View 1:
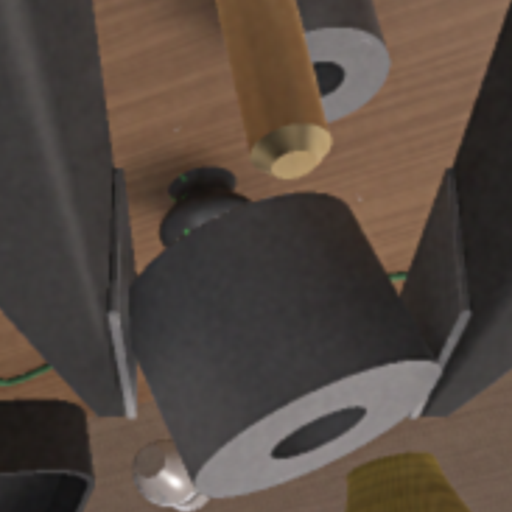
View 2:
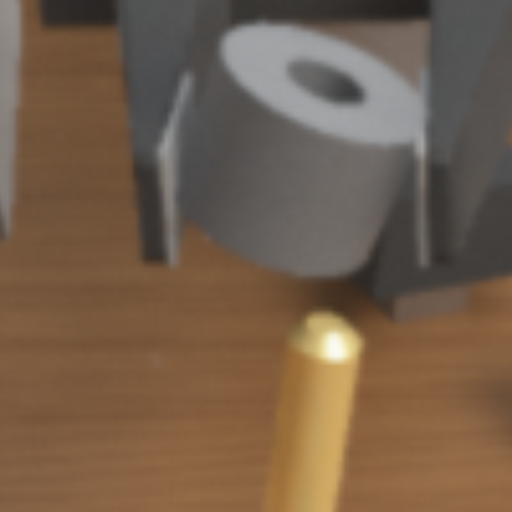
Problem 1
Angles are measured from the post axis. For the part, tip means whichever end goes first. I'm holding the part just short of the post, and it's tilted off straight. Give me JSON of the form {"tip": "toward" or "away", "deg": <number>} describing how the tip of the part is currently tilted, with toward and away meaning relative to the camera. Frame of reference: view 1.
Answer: {"tip": "toward", "deg": 3}
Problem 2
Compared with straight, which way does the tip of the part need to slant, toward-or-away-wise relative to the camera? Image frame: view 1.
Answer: Away from the camera
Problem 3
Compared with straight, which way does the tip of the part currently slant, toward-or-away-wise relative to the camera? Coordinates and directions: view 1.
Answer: Toward the camera
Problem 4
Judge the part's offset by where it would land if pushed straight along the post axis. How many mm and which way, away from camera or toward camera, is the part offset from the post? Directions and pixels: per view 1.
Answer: 3.7 mm toward the camera.
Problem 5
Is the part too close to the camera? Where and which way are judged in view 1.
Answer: Yes.
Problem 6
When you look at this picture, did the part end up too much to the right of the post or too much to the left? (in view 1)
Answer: left
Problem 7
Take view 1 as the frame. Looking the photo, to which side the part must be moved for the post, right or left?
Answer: Right
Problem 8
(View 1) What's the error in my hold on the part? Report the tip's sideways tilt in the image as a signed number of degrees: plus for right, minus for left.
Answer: -14°
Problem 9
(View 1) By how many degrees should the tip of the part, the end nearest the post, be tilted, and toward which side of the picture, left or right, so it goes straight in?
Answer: 14° to the right
